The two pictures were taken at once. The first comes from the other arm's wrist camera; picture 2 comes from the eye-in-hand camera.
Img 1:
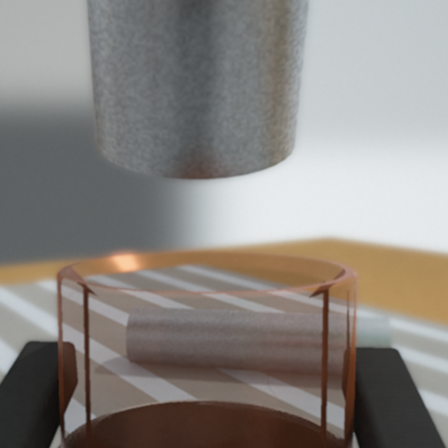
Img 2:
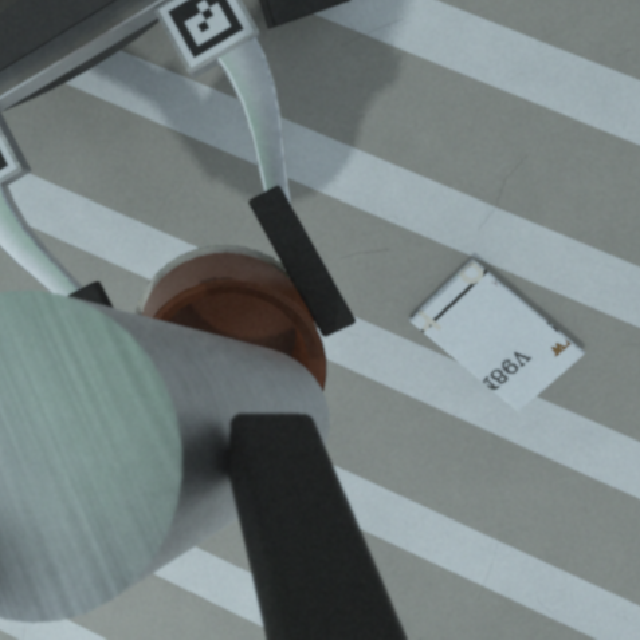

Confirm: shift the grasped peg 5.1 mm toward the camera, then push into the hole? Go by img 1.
Not yet. Tilt the grasped peg's back end 24 degrees away from the camera, pivoting on its tip. Then make that move, and slide it straight in.
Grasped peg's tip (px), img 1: (195, 137)
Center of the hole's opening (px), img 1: (204, 267)
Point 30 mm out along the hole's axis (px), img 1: (204, 30)
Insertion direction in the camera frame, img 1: [0.01, 0.99, 0.11]
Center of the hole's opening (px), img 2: (229, 369)
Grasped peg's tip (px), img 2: (254, 418)
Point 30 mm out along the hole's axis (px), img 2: (239, 426)
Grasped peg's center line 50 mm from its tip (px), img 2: (197, 426)
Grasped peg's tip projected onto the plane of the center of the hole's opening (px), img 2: (248, 386)
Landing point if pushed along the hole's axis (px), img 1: (195, 262)
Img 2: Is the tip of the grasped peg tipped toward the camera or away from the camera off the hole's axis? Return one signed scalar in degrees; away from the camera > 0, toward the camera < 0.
23
